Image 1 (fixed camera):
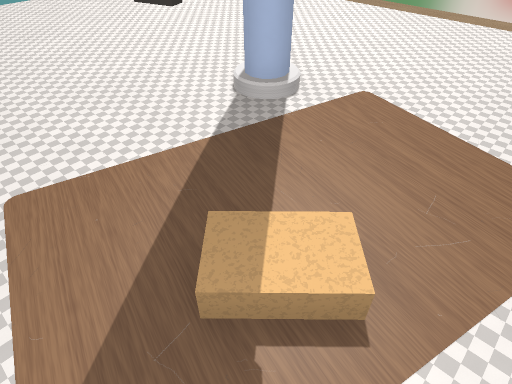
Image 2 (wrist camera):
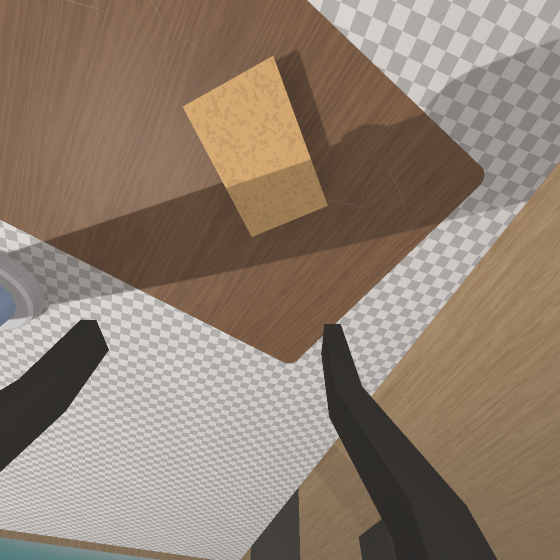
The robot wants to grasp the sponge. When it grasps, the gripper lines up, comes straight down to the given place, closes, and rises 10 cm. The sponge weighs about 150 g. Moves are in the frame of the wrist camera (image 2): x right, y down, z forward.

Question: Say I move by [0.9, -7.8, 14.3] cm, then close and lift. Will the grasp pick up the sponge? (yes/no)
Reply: no
